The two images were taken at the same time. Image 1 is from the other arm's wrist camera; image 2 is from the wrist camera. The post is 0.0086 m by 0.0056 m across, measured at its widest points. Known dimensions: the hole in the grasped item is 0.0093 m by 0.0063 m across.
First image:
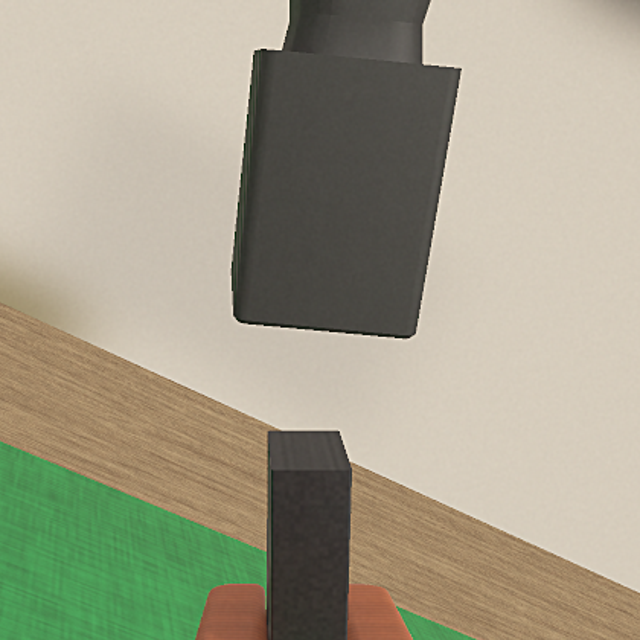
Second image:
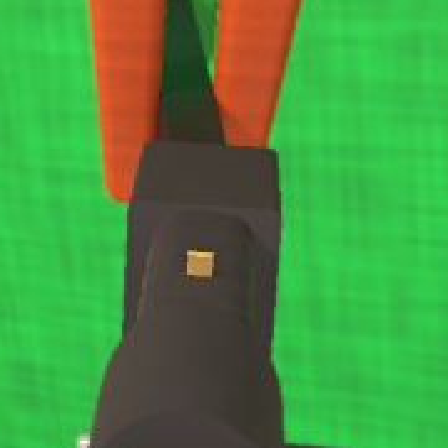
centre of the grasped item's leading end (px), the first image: (314, 303)
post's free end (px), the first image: (307, 449)
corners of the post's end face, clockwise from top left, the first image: (267, 430), (339, 430), (352, 470), (271, 470)
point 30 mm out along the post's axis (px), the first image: (313, 16)
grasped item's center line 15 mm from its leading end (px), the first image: (344, 73)
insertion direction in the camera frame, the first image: [0.01, 0.97, 0.25]
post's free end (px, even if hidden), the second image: (195, 195)
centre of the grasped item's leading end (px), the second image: (205, 223)
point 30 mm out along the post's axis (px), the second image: (223, 353)
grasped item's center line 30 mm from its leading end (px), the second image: (192, 376)
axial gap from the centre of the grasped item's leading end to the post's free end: 11.3 mm
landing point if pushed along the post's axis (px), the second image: (196, 172)
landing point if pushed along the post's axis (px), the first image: (311, 459)

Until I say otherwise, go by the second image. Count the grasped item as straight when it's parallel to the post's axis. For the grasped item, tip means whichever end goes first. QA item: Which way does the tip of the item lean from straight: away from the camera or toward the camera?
The tip leans 5° away from the camera.

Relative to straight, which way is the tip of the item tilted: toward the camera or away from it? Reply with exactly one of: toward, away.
away

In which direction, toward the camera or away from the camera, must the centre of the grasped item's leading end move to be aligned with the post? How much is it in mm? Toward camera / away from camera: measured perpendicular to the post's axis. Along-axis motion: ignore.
away, 2.2 mm

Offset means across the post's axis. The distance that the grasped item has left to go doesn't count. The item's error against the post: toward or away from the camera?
Toward

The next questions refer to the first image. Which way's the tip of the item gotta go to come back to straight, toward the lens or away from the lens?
Toward

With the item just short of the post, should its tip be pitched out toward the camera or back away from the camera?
Out toward the camera
